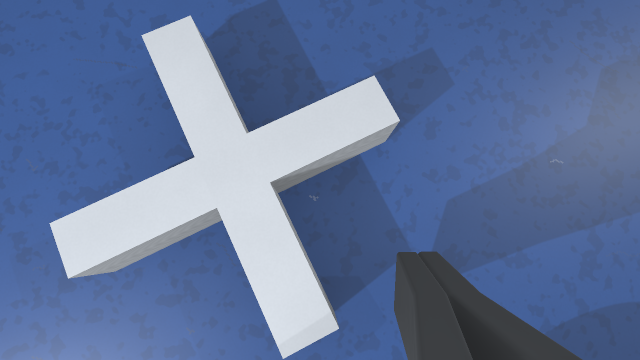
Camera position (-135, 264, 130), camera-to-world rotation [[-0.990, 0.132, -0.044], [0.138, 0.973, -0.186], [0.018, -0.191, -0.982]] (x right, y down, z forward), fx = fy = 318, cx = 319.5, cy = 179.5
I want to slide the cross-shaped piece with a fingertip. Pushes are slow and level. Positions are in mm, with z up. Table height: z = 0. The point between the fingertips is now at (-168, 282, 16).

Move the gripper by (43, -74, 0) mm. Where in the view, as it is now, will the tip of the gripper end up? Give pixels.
(268, 98)

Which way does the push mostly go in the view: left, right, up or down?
up

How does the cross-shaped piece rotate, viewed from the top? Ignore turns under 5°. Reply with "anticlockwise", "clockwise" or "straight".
anticlockwise

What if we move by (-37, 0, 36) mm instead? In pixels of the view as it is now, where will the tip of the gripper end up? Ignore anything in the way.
(615, 278)
